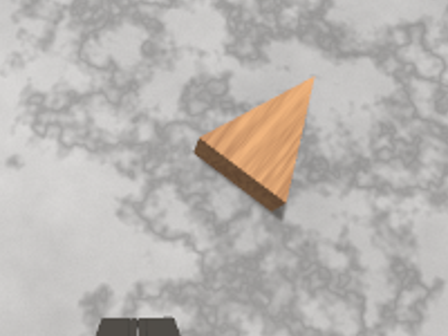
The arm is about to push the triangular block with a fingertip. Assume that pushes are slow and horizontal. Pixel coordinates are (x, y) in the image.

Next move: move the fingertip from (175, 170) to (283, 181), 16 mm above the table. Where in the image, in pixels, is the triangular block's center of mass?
(260, 145)

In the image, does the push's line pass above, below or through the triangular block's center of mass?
Below it

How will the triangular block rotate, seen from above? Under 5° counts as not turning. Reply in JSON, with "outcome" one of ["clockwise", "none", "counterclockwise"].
{"outcome": "counterclockwise"}
